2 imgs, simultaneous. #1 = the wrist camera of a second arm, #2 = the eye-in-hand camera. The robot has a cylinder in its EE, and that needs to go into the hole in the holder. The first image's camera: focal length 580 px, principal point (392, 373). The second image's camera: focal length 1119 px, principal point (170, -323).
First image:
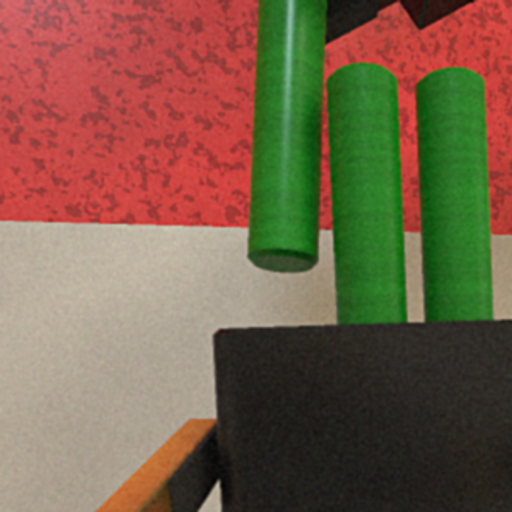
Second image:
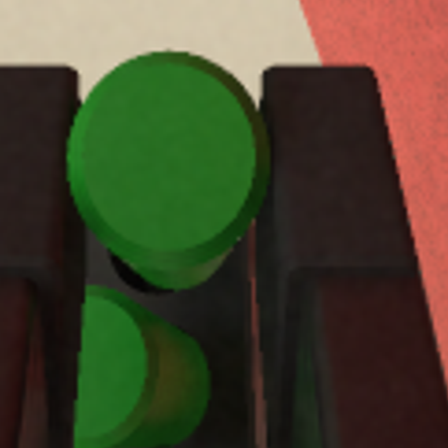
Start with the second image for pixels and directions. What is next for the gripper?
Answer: Tilt the cylinder's rear end 6.7 degrees left and 4.6 degrees up in the image, pivoting on its tip. Move the cylinder 4.9 mm left and 1.0 mm up in the image. Then push it straight in.
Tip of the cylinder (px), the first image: (282, 265)
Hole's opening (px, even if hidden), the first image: (281, 331)
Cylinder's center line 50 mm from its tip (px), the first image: (290, 55)
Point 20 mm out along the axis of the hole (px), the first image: (276, 237)
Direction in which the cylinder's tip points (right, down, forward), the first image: [-0.02, 0.99, -0.11]
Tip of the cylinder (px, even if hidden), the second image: (176, 229)
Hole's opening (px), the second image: (157, 237)
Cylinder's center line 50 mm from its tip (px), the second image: (173, 200)
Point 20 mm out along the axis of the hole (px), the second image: (138, 217)
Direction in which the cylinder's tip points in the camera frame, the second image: [0.01, 0.49, 0.87]
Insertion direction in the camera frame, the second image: [0.13, 0.56, 0.82]
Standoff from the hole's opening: 15.0 mm
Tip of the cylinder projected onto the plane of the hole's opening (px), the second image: (187, 243)
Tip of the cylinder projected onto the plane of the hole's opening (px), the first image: (286, 332)
